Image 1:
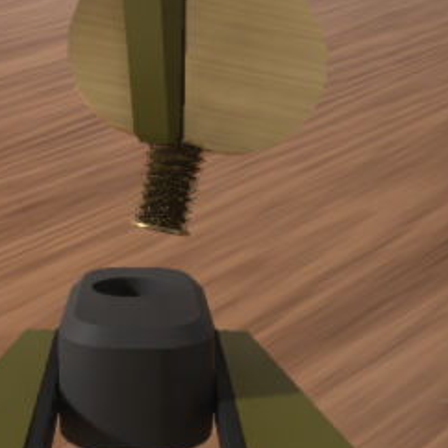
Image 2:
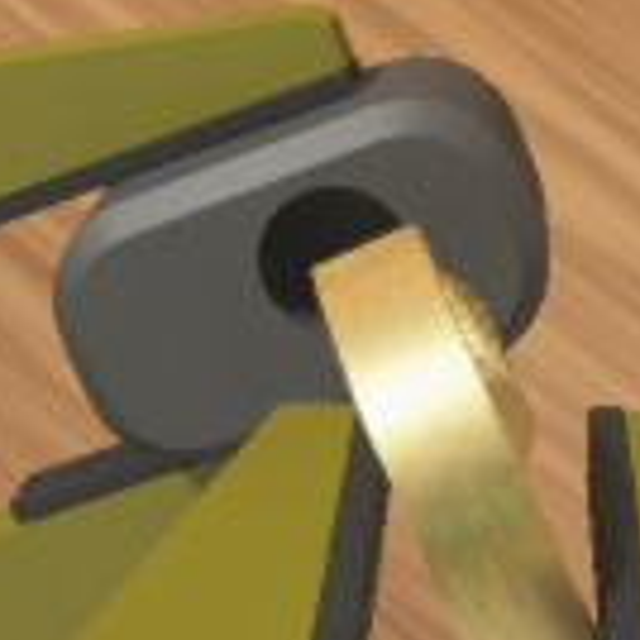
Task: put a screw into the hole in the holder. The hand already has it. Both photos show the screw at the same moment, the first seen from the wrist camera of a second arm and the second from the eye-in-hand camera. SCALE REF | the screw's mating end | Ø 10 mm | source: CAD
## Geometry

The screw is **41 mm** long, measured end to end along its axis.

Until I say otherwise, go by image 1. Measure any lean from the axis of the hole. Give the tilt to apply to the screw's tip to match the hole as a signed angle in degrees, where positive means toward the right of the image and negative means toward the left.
+11°

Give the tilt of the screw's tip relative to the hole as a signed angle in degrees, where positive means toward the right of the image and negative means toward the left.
-11°

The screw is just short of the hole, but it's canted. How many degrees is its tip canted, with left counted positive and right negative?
+11°

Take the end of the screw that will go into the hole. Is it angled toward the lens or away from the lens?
Toward the lens

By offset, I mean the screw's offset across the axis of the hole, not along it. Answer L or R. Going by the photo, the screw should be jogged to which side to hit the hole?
L

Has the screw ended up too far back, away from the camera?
Yes

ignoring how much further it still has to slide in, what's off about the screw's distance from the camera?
it's too far
